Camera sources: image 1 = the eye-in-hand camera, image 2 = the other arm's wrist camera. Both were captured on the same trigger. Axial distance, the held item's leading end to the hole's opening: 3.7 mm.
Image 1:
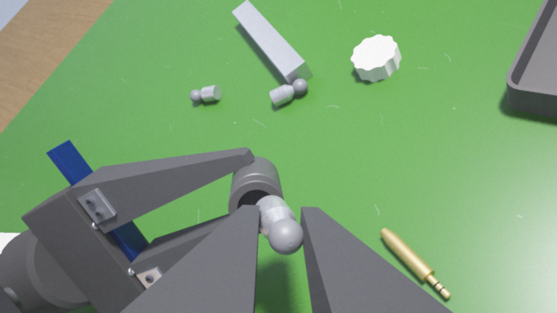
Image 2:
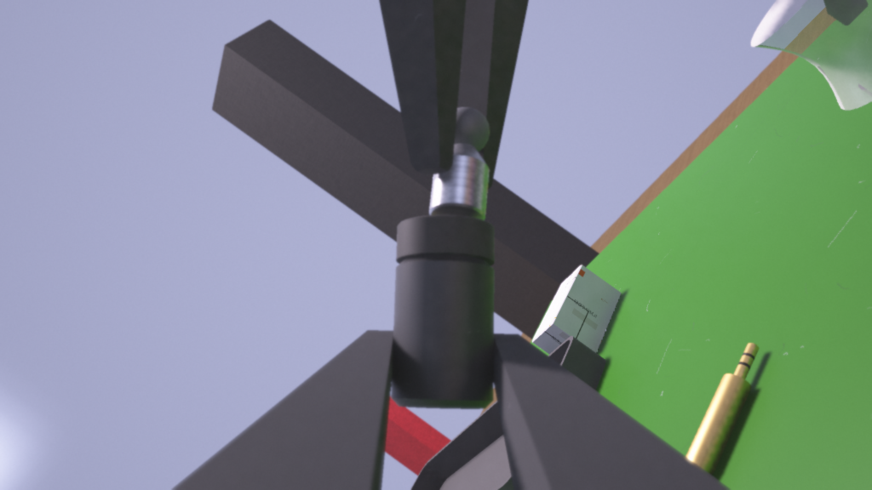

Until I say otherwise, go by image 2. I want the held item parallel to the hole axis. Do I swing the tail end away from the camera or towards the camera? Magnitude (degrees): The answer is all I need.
9.4 deg towards
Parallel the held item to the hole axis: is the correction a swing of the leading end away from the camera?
yes
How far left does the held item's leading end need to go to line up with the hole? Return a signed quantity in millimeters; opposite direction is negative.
3
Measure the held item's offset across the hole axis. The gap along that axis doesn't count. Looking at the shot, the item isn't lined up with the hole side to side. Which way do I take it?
Left
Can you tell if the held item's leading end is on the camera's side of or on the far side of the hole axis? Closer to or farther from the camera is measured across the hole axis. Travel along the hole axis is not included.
far side
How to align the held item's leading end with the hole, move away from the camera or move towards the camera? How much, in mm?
5 mm towards
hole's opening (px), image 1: [256, 208]
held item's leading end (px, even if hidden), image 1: [270, 211]
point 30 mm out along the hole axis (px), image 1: [257, 240]
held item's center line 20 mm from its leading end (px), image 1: [282, 231]
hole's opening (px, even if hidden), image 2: [445, 226]
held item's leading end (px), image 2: [457, 216]
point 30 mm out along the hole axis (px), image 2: [448, 109]
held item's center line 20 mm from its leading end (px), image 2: [463, 146]
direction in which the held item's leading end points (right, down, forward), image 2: [-0.10, 0.93, -0.37]
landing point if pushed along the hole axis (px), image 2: [456, 231]
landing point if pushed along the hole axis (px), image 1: [269, 208]
